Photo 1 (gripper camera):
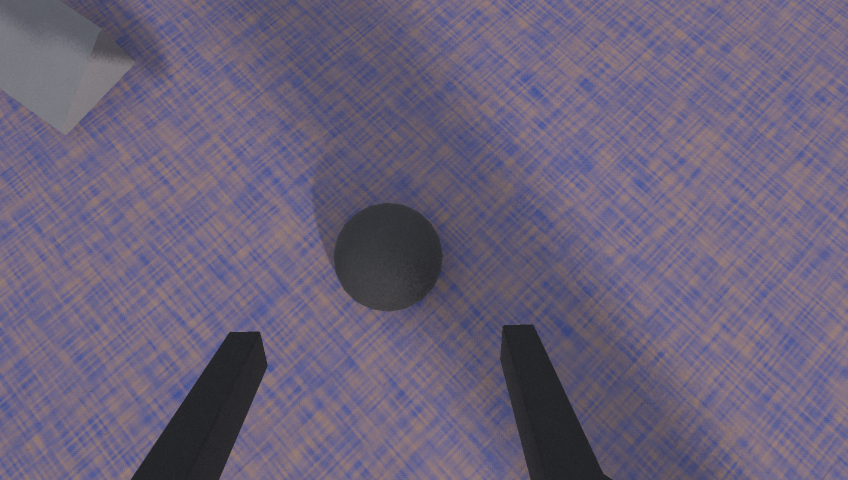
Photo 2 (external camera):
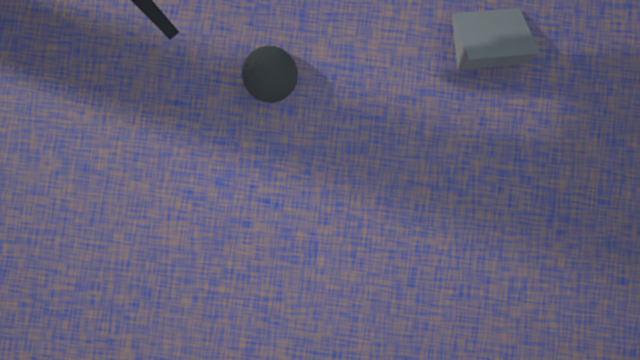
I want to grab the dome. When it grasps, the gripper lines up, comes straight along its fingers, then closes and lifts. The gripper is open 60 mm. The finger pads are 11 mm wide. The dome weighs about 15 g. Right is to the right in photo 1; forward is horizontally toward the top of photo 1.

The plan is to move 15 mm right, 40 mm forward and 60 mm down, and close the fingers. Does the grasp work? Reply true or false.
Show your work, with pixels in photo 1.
Open fingertips: [360, 247] and [508, 244]
Their height above the table: 10 mm
Way in: a finger hits the dome at [357, 276].
Answer: false
